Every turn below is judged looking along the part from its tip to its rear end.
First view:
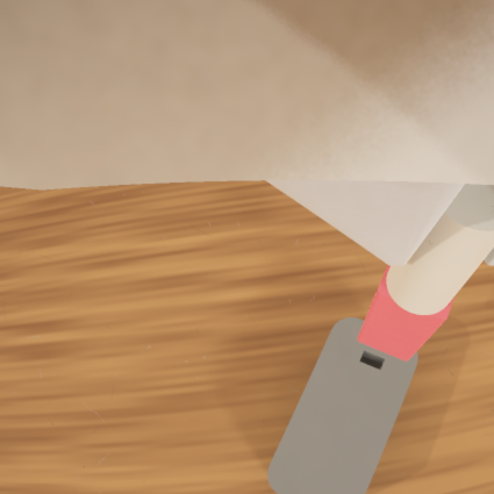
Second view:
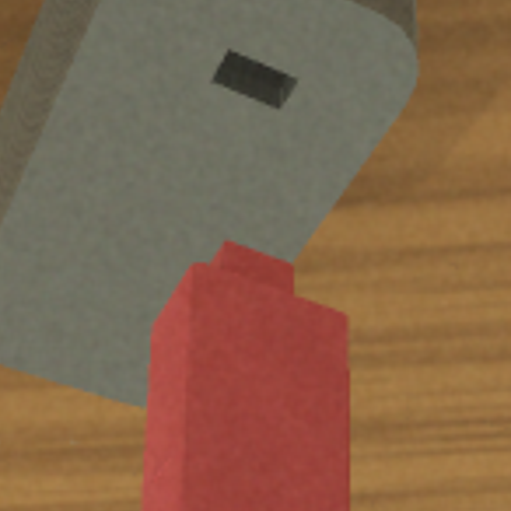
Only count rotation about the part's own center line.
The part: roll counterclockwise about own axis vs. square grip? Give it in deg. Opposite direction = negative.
24.8

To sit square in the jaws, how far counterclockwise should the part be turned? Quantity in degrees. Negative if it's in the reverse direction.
-24.8
